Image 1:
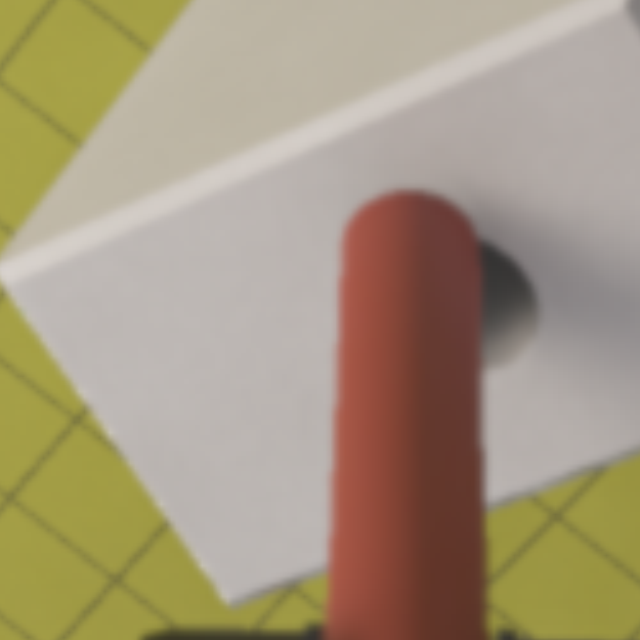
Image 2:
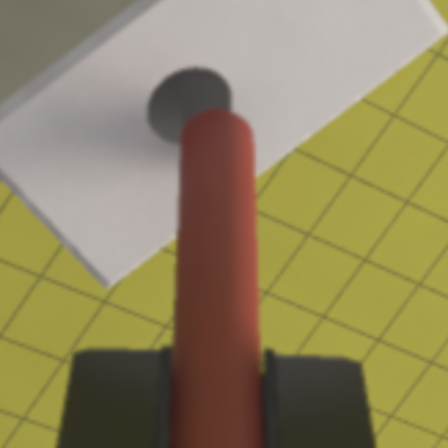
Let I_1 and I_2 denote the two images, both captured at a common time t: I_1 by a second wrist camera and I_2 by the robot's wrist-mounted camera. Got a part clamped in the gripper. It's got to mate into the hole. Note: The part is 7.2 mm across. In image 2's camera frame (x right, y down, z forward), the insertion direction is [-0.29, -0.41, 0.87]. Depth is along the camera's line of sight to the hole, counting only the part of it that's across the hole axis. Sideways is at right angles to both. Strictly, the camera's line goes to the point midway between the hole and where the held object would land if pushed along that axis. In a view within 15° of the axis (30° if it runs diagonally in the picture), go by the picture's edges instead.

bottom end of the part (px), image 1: [409, 248]
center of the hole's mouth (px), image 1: [460, 302]
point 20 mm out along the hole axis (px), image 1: [342, 529]
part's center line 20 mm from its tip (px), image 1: [408, 481]
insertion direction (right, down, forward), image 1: [0.29, -0.42, 0.86]
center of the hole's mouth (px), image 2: [189, 106]
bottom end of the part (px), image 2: [217, 141]
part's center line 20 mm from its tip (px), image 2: [216, 265]
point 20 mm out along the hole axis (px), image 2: [252, 220]
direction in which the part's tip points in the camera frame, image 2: [0.00, -0.43, 0.90]
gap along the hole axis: 1.2 mm
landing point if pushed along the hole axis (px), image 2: [213, 134]
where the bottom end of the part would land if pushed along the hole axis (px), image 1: [416, 237]

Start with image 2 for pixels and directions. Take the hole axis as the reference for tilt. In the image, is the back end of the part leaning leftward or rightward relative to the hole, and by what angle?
Leftward, 15°

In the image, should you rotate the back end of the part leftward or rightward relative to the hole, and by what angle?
Rightward, 15°

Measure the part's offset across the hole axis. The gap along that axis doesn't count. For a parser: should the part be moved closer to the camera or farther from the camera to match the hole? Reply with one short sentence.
It should be moved closer to the camera.

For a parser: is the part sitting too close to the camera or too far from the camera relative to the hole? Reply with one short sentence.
It is too far from the camera.
